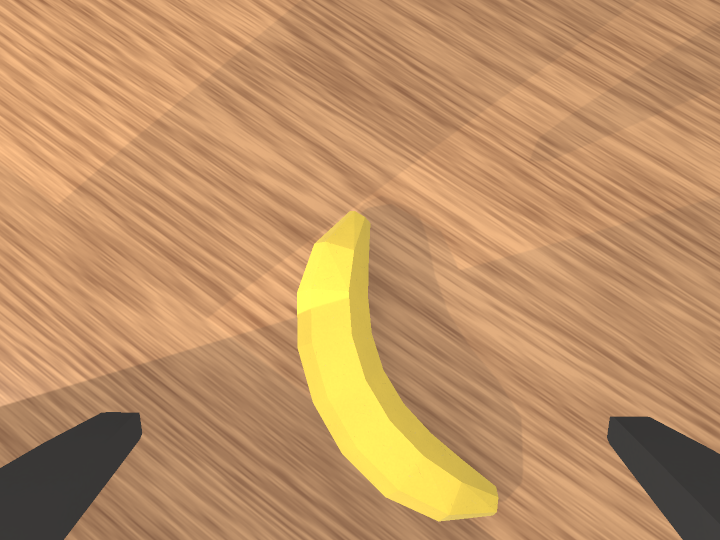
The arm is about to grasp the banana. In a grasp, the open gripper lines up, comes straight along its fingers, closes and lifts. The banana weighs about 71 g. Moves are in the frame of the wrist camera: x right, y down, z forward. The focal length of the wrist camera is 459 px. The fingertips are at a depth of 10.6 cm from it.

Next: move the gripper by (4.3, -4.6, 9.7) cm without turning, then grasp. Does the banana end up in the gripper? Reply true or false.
false

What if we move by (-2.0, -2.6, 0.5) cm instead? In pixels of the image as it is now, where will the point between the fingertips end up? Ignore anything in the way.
(289, 310)

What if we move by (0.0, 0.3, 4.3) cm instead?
(366, 389)
